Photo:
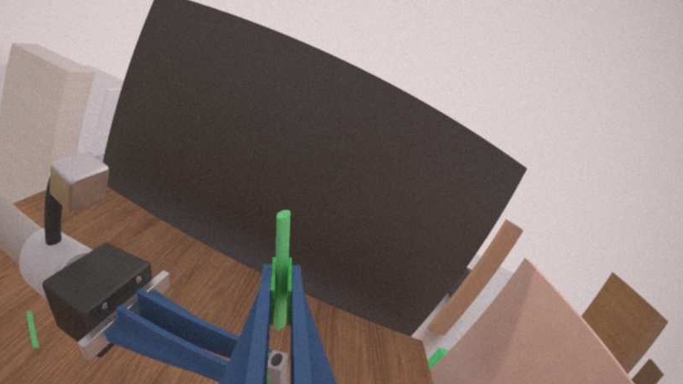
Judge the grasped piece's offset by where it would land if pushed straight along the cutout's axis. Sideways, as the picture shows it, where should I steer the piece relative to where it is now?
Further left
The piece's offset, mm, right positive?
2 mm
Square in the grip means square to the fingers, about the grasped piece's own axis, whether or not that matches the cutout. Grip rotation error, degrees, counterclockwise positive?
-21°
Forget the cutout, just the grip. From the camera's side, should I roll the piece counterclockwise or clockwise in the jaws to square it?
counterclockwise
